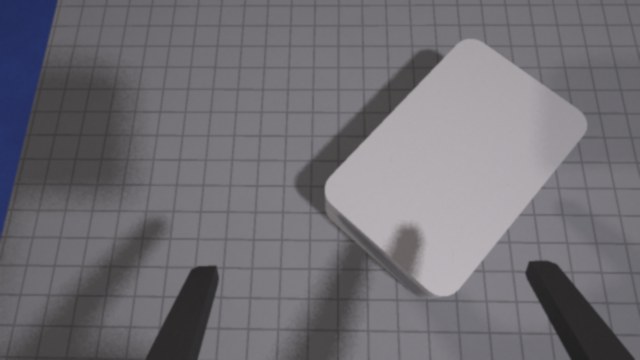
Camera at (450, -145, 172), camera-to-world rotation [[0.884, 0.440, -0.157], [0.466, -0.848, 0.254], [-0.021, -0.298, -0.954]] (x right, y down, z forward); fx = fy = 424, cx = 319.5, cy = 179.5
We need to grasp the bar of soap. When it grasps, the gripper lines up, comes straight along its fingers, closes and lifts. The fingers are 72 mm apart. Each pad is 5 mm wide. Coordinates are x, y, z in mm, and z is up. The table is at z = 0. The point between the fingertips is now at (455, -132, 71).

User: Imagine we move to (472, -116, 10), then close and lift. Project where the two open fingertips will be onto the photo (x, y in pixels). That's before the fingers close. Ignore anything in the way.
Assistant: (321, 270) and (514, 267)

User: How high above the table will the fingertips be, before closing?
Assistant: 10 mm

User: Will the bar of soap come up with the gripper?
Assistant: No

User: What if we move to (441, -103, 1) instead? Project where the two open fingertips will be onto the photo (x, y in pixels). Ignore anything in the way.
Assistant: (269, 207) and (443, 204)

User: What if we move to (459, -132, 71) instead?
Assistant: (233, 280) and (544, 275)
